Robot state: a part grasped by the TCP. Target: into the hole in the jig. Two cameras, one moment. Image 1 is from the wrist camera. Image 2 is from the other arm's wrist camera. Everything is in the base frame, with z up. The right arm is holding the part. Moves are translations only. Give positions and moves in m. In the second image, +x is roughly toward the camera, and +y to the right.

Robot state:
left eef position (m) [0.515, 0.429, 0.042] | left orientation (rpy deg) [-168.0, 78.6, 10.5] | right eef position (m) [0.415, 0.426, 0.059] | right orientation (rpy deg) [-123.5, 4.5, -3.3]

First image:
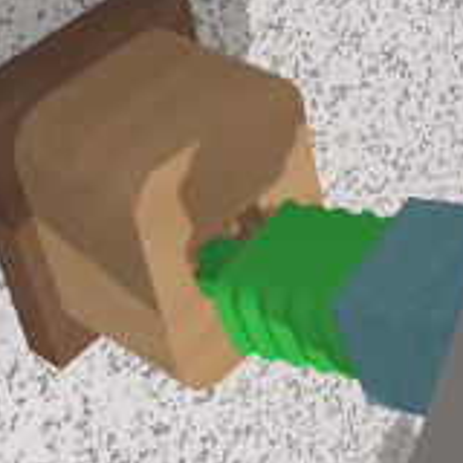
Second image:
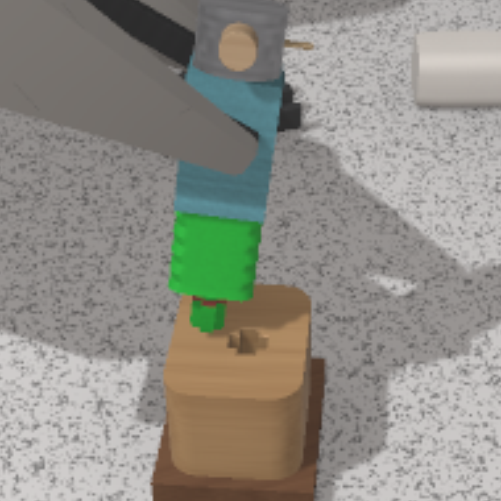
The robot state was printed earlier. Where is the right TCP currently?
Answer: [0.415, 0.426, 0.059]
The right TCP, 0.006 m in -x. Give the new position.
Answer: [0.409, 0.426, 0.059]
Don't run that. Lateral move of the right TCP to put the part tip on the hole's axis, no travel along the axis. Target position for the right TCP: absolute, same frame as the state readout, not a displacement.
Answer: [0.418, 0.433, 0.059]
